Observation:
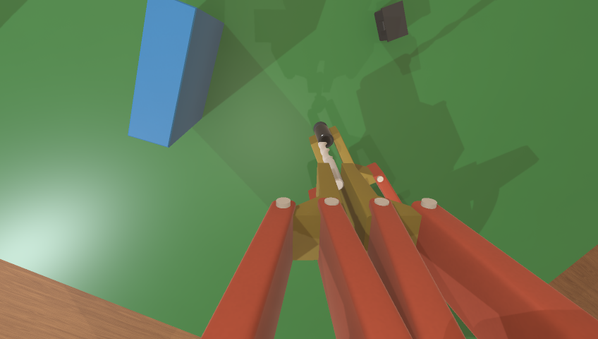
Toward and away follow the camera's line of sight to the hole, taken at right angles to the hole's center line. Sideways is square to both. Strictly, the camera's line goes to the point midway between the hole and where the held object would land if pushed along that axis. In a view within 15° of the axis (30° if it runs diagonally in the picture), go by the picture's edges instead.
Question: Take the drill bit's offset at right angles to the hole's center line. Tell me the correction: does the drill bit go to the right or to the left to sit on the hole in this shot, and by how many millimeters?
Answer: To the right, 3 millimeters

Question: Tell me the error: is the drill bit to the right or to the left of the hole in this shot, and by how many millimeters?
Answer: To the left, 3 millimeters

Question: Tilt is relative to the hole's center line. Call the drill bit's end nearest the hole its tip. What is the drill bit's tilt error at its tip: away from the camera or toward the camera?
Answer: The tip is off by 10° away from the camera.

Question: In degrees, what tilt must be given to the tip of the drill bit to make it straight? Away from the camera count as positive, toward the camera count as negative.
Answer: -10°

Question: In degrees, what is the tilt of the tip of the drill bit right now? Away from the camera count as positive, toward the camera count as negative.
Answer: +10°
